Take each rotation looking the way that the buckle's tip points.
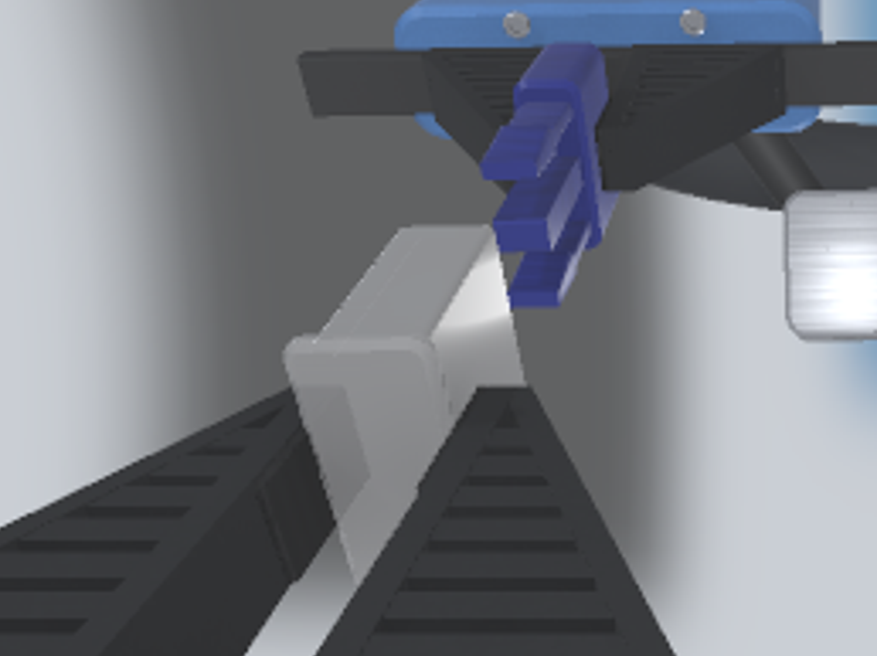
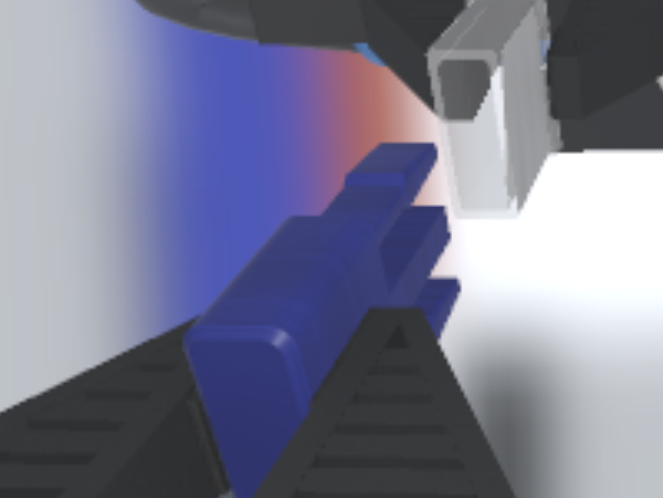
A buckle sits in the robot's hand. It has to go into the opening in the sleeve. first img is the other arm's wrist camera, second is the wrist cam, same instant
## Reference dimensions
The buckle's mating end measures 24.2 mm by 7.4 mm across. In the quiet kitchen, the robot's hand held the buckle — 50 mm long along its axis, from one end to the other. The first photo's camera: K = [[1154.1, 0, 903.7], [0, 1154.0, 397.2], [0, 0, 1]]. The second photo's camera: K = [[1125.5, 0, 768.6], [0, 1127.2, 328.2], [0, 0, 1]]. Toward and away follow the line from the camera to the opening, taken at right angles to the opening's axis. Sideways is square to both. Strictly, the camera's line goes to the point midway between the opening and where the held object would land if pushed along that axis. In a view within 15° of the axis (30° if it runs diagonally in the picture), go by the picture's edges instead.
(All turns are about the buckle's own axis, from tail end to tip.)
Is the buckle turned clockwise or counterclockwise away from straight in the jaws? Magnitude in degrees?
0 deg
